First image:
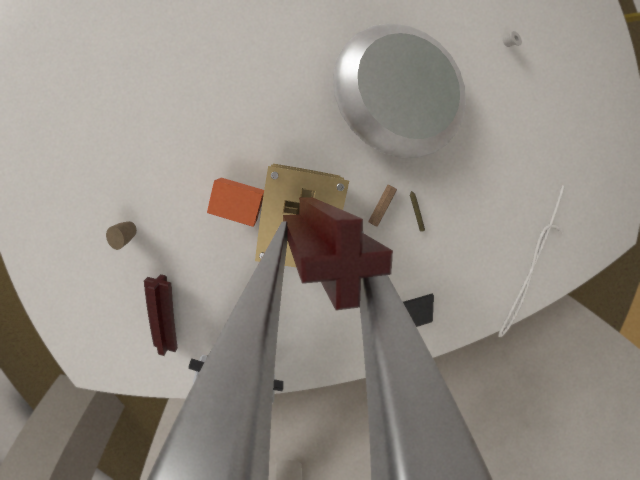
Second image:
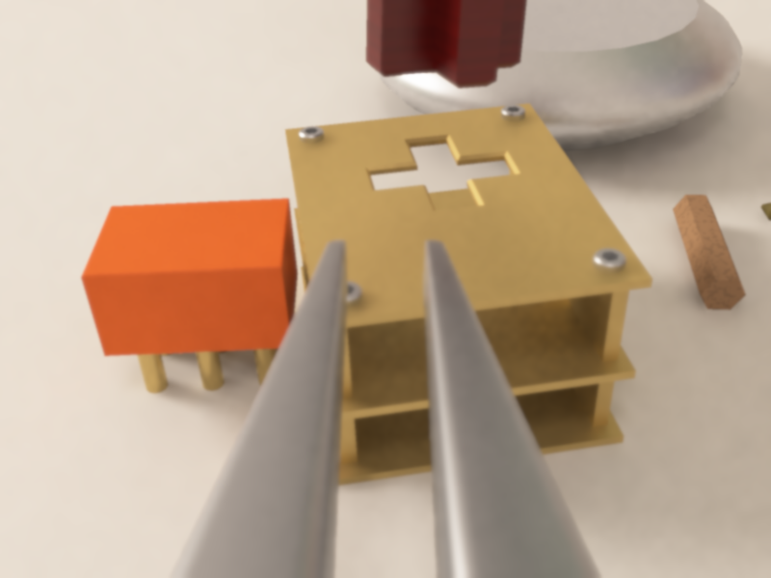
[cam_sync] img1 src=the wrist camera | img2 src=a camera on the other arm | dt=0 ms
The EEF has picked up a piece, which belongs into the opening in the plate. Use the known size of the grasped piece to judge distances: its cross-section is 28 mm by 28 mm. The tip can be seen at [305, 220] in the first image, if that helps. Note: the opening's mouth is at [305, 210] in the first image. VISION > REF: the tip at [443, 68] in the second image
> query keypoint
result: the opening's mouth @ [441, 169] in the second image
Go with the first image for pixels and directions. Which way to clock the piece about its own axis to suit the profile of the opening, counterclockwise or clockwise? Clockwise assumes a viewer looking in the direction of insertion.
clockwise

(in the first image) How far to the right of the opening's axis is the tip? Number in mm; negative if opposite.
0

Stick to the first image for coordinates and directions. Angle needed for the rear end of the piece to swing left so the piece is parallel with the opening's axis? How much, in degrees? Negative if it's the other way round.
6

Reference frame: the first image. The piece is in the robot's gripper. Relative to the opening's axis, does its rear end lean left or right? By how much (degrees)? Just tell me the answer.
right, 6°

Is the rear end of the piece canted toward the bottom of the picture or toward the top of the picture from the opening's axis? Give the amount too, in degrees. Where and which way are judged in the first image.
up, 6°

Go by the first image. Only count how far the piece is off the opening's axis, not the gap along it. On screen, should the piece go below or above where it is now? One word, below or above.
above

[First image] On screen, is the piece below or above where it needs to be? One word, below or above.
below
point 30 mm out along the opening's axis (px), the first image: [306, 221]
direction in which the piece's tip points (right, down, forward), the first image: [-0.19, -0.21, 0.96]
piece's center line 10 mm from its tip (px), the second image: [446, 13]
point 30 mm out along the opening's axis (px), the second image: [442, 24]
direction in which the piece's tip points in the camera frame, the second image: [-0.03, 0.87, 0.49]
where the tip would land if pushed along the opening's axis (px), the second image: [442, 172]
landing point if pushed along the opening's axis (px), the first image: [304, 211]
